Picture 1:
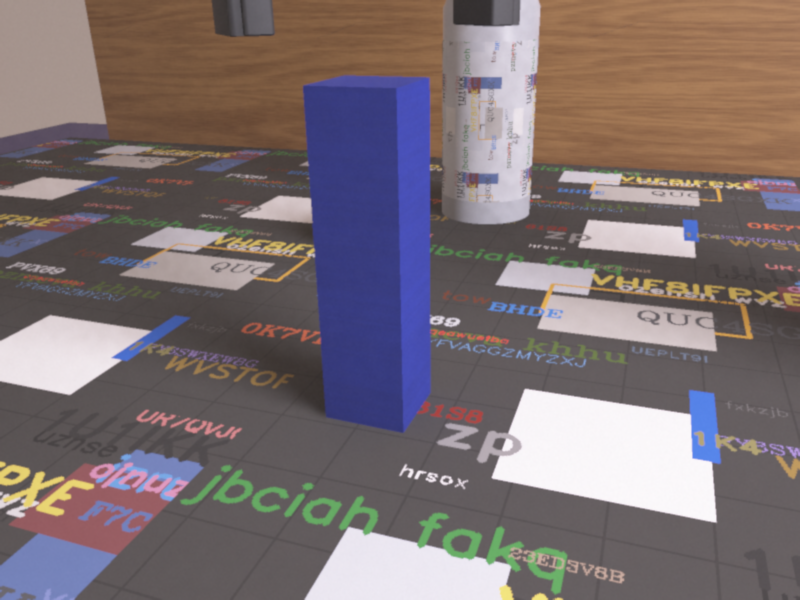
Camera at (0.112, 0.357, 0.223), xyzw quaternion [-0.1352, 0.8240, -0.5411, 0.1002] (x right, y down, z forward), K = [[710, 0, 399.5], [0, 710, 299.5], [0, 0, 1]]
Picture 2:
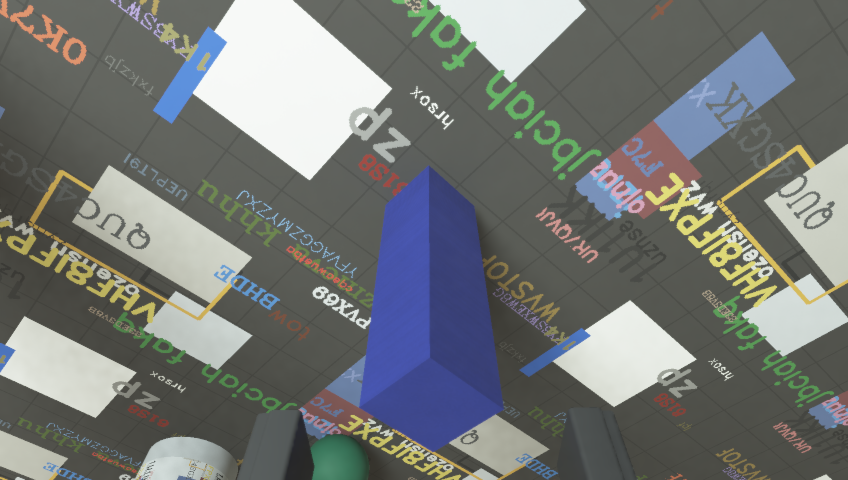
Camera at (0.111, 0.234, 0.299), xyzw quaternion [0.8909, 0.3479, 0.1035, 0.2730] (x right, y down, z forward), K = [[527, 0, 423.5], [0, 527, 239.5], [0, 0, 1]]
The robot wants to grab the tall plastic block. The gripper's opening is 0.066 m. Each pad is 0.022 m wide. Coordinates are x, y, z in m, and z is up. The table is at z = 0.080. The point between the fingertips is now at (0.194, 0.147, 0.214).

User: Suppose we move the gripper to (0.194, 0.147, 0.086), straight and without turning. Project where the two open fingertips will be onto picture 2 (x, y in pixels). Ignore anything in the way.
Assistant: (360, 198) and (503, 196)

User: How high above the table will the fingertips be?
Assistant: 0.006 m

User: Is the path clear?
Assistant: No

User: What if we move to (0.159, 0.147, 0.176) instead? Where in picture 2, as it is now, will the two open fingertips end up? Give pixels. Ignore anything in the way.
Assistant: (236, 278) and (458, 275)

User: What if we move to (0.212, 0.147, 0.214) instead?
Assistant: (362, 466) and (603, 465)

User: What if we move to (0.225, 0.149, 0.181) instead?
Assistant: (404, 389) and (602, 388)
